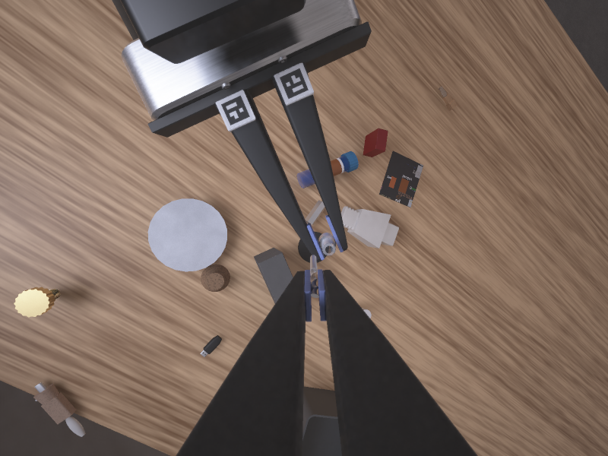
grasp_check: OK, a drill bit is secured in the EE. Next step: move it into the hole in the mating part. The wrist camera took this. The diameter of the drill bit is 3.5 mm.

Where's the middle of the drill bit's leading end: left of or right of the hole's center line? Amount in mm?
left, 9.7 mm
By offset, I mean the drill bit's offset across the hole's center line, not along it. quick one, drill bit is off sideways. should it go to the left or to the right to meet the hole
to the right
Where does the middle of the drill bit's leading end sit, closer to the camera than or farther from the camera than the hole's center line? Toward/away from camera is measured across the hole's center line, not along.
farther
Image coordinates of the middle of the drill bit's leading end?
(313, 257)
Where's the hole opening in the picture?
(329, 249)
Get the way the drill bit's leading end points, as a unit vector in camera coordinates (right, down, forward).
[-0.01, -0.19, 0.98]
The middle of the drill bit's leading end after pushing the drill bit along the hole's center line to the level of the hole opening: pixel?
(313, 253)
